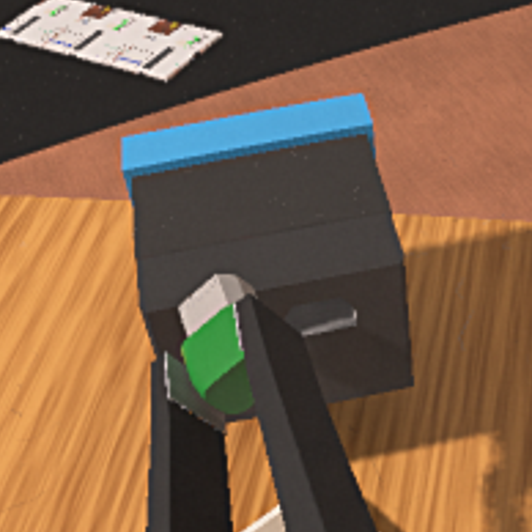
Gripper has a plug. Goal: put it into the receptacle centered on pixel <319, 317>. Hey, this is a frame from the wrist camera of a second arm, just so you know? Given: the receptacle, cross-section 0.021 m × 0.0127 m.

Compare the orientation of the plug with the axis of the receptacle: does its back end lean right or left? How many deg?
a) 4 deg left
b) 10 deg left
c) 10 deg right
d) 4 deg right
c
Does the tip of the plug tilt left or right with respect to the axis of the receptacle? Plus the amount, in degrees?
left, 10 deg
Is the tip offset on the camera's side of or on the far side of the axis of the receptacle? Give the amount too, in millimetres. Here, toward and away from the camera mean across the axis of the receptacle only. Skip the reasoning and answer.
camera's side, 22 mm
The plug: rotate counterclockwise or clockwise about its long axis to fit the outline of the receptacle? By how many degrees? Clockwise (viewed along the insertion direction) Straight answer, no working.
clockwise, 31 deg
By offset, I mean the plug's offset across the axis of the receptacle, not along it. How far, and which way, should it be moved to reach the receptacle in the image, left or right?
29 mm right
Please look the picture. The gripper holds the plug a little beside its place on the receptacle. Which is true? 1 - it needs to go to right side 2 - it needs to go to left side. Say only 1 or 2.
1
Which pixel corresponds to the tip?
(211, 299)
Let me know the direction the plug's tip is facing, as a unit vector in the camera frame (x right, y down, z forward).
[-0.38, -0.65, 0.66]
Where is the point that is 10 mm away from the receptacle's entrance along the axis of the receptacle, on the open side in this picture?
(324, 341)
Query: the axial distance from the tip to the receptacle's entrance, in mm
8 mm
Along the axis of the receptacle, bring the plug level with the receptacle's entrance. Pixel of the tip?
(208, 279)
